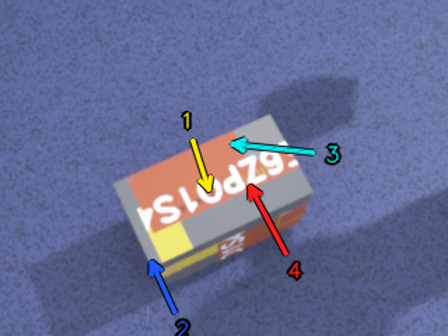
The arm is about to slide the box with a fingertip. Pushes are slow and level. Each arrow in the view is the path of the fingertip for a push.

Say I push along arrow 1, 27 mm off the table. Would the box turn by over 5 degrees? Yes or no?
No
